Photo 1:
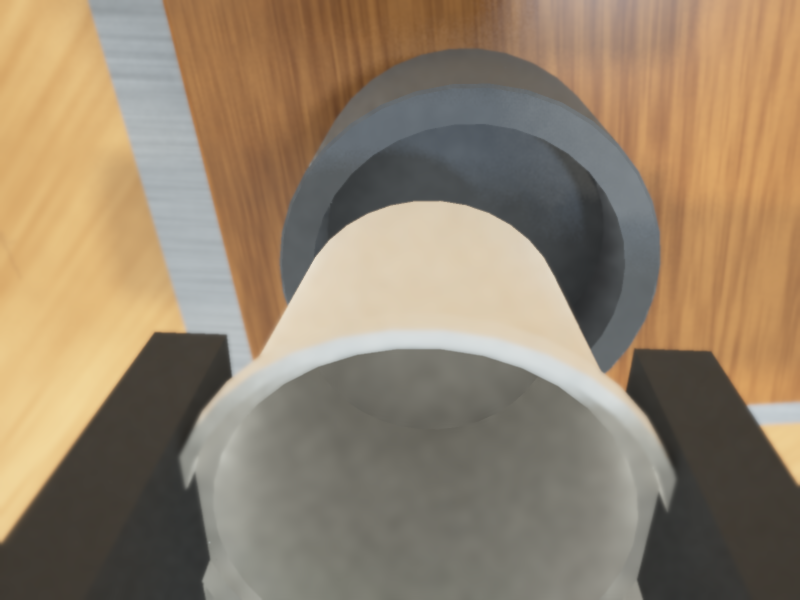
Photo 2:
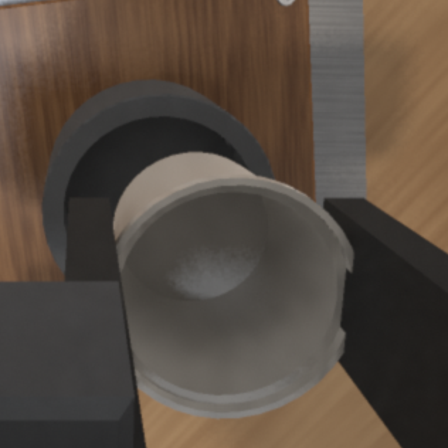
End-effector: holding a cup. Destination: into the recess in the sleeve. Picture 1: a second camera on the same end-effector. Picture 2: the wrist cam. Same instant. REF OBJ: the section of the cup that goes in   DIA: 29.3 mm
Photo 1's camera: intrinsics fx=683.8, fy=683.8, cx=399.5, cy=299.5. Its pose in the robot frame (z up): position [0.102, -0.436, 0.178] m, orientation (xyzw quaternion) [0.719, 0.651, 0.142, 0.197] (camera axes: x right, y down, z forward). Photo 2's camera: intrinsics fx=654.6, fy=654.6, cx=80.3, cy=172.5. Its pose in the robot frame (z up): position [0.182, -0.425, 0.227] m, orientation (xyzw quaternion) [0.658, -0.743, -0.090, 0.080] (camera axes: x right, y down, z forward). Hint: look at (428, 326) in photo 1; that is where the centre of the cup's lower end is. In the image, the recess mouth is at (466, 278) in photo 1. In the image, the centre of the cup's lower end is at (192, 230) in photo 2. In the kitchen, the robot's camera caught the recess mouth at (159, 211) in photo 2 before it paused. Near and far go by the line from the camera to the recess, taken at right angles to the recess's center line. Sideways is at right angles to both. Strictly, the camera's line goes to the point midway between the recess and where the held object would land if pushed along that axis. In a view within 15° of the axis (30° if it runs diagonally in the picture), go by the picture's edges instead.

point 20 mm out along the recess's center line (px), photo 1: (473, 366)
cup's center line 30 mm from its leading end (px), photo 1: (421, 533)
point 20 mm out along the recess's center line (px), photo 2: (173, 246)
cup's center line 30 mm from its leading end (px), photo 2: (228, 299)
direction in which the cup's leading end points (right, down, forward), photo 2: [0.00, -0.24, 0.97]
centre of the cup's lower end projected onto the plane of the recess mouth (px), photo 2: (182, 211)
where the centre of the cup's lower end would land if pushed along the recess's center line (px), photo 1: (430, 279)
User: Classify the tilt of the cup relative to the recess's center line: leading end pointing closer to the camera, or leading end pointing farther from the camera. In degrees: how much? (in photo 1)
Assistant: 0°
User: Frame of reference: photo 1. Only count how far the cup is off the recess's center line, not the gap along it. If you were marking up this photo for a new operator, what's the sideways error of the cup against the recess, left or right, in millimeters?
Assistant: Left, 5 mm
